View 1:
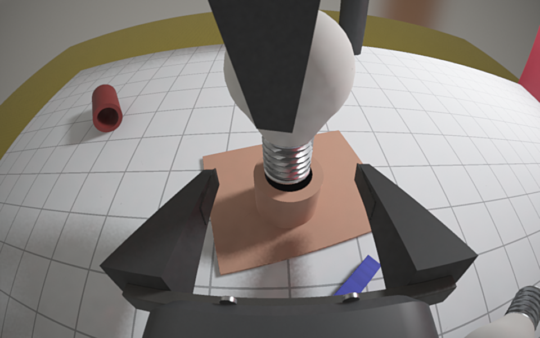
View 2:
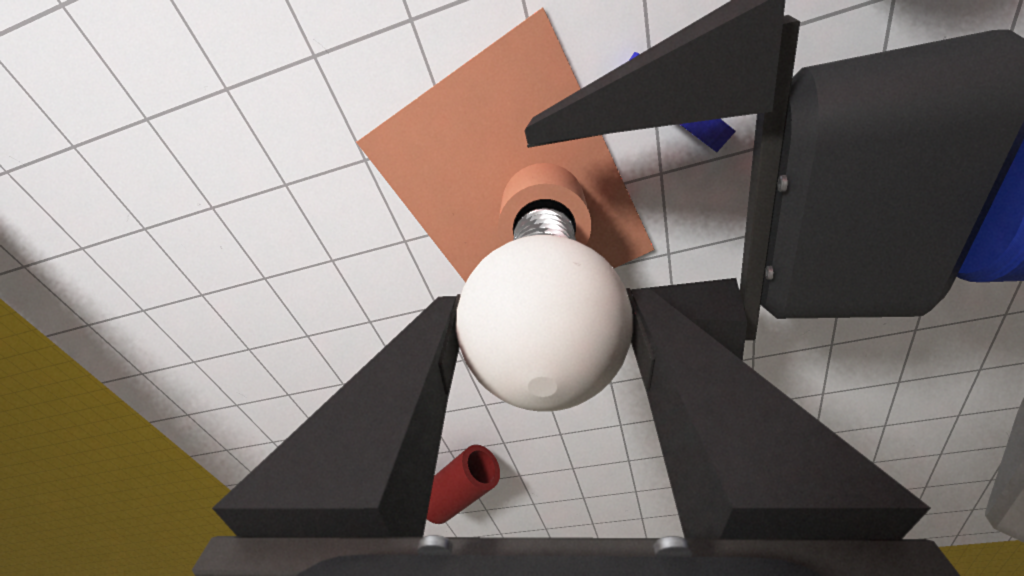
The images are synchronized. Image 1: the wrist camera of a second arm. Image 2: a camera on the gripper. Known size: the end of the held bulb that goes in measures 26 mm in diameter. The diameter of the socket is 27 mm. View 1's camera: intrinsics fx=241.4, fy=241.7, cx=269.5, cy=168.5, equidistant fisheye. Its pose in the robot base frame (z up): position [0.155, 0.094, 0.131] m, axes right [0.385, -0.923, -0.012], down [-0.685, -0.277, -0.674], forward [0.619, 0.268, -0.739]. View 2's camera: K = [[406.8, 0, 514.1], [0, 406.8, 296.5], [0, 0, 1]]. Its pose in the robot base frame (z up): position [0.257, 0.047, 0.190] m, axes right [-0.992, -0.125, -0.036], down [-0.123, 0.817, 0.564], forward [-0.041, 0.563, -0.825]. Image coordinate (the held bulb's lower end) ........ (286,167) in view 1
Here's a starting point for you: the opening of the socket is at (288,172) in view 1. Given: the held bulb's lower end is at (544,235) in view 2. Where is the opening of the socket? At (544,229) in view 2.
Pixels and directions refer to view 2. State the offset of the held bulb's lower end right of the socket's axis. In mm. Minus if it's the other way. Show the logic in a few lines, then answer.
Leading end at (544,235), socket at (544,229)
Gap along the axis ≈ 3.8 mm
Pushed straight in, it lands at (544,231)
Its miss has a component of 0.4 px left
Scale that way ≈ 2.35 px/mm
Offset = 0.4 / 2.35 = 0.2 mm
Answer: -0.2

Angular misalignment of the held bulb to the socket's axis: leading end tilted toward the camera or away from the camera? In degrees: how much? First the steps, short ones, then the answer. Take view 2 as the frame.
Leading end at (544,235)
50 mm back along its center line: (543,307)
If it were straight, that would be at (548,304)
The difference has a component of 2.4 px away from the camera
At about 2.54 px/mm, that's 2.4 / 2.54 = 0.9 mm
Its tail end leans asin(0.9 / 50) = 1° that way, so its leading end points toward the camera
Answer: toward, 1 degree

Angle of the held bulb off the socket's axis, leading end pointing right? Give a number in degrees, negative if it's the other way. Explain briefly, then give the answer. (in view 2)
Leading end at (544,235)
50 mm back along its center line: (543,307)
If it were straight, that would be at (548,304)
The difference has a component of 4.8 px left
At about 3.14 px/mm, that's 4.8 / 3.14 = 1.5 mm
Its tail end leans asin(1.5 / 50) = 2° that way, so its leading end points right
Answer: 2

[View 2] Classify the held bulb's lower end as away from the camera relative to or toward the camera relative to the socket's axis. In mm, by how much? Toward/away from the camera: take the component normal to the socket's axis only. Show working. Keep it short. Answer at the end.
View 2: leading end at (544,235), socket at (544,229)
View 1: leading end at (286,167), socket at (288,172)
Let g be the gap along the axis, d the offset away from view 2's camera, and s the offset to the right in view 2
s ≈ -0.2 mm
In view 2 it looks 2.7 mm out along the axis: 0.42 g + 0.91 d = 2.7
In view 1 it looks 2.7 mm out along the axis: 0.66 g + 0.06 d - 0.75 s = 2.7
Solving: g = 3.8 mm, d = 1.2 mm
Answer: away, 1.2 mm
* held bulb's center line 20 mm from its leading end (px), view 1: (287,139)
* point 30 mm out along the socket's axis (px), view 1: (291,130)
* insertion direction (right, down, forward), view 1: [0.01, 0.67, 0.74]
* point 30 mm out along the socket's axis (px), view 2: (546,264)
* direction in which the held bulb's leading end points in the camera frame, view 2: [0.06, -0.58, 0.81]
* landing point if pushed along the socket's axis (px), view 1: (286,172)
